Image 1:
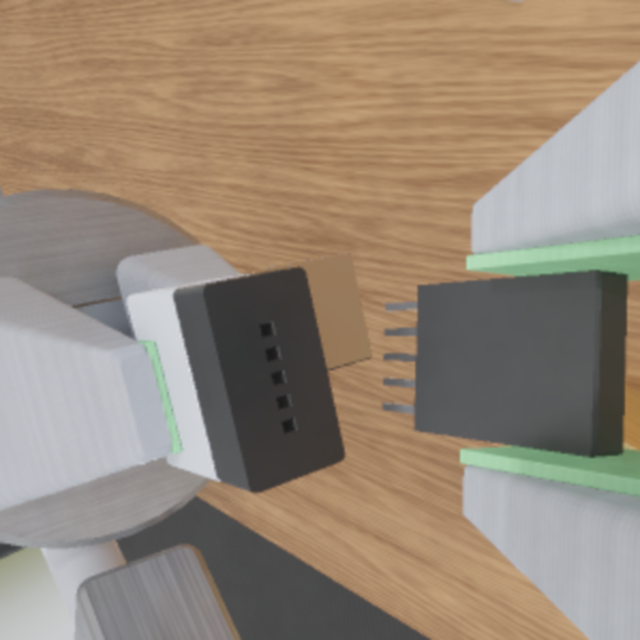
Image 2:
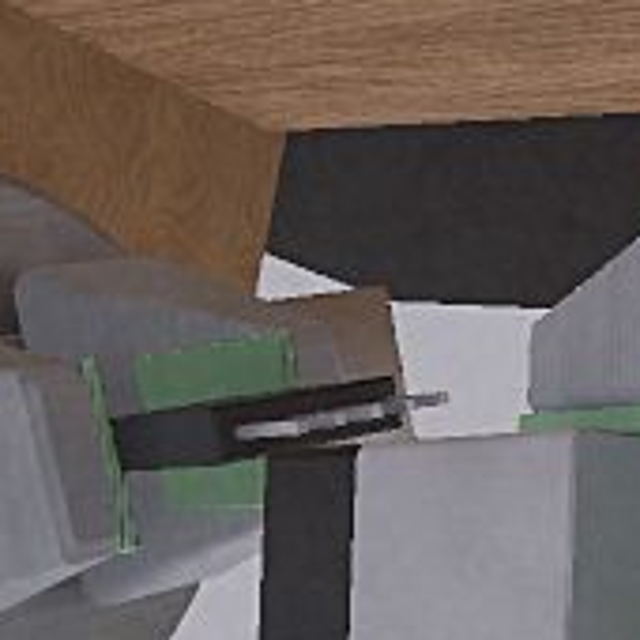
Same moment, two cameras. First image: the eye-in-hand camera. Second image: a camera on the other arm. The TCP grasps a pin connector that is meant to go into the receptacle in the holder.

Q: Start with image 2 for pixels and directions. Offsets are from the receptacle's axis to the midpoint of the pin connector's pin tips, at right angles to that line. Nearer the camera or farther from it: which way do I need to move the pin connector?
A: Nearer the camera.
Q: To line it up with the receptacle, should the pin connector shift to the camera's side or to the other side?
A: the camera's side
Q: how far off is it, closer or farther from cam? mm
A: farther, 1.0 mm
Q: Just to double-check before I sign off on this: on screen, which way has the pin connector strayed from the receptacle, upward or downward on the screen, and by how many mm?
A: Upward, 8.9 mm
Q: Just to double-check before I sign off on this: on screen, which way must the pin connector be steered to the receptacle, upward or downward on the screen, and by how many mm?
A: Downward, 8.9 mm
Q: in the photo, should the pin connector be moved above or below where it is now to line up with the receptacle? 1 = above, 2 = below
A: 2
